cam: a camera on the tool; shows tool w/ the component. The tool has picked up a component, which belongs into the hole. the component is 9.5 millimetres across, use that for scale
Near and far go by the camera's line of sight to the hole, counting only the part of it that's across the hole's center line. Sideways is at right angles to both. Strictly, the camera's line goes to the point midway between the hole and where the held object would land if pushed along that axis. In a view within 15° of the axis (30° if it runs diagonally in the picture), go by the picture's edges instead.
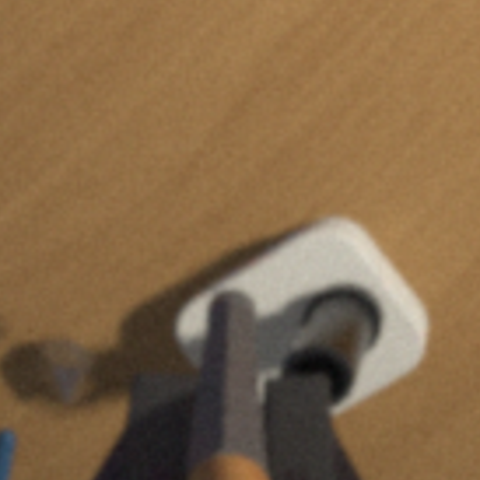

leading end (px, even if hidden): (231, 309)
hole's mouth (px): (316, 379)
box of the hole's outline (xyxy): [288, 354, 344, 403]
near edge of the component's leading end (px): (241, 294)
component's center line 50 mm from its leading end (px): (230, 375)
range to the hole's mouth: 20.8 cm
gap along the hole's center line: 3 mm
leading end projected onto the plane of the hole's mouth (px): (234, 306)
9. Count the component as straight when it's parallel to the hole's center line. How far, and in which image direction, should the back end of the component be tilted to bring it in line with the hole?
9° to the left
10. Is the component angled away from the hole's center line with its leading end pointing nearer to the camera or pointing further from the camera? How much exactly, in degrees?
further, 10°
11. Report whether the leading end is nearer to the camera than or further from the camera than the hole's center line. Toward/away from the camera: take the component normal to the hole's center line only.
nearer
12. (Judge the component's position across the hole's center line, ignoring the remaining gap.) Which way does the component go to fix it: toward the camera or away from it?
Away from the camera, 5 mm.
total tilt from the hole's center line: 14°
